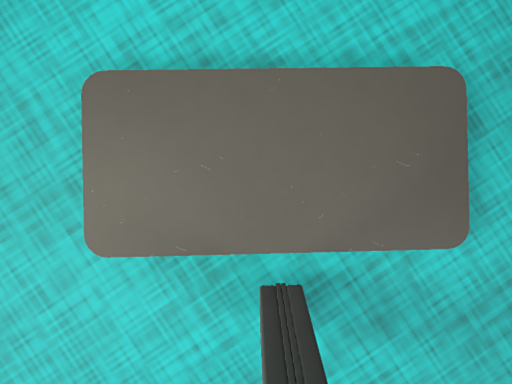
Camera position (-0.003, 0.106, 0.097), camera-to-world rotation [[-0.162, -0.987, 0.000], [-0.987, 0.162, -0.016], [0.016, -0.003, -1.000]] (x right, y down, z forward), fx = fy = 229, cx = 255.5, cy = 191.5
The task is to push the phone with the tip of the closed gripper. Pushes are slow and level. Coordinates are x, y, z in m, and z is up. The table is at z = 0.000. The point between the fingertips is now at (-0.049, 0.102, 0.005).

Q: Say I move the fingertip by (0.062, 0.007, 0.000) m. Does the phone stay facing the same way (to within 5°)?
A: No

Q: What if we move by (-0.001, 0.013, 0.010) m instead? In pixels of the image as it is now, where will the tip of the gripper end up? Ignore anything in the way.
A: (246, 325)

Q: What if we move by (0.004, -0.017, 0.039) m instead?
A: (366, 352)

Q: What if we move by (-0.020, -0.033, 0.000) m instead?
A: (368, 337)
